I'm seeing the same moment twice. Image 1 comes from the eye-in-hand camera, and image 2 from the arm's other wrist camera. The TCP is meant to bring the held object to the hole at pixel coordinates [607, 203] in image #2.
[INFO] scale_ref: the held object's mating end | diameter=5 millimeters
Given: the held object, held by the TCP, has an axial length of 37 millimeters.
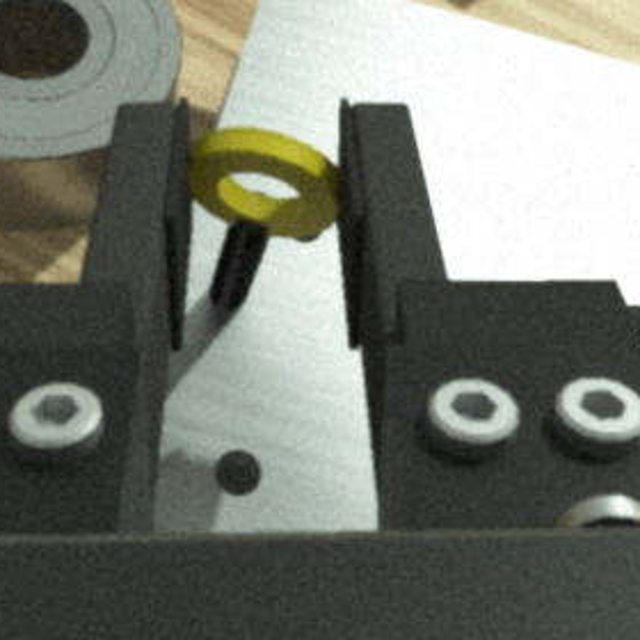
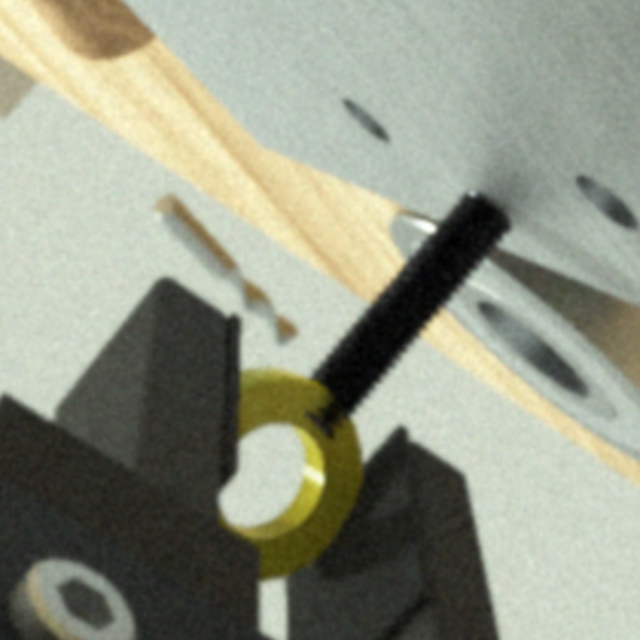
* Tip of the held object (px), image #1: [227, 293]
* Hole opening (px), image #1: [238, 472]
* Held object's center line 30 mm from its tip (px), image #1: [267, 177]
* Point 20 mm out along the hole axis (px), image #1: [264, 400]
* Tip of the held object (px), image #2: [489, 209]
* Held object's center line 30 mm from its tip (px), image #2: [247, 494]
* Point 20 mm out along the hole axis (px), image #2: [411, 428]
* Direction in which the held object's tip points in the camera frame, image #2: [0.64, -0.75, 0.15]
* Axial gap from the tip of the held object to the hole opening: 0.5 mm
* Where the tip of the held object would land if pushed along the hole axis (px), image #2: [493, 205]
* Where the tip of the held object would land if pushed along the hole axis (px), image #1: [227, 295]
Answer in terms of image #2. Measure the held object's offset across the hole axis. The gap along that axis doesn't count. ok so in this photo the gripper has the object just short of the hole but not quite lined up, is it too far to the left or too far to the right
too far to the left
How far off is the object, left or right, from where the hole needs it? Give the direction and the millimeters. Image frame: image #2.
6.2 mm left
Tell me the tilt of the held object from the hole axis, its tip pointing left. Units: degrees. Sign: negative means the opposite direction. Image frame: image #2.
1
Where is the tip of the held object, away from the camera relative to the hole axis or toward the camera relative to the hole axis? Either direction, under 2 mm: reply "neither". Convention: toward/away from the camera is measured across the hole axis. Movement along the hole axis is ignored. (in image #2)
Away
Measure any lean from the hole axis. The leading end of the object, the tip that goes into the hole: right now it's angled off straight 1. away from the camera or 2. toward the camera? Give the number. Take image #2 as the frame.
1
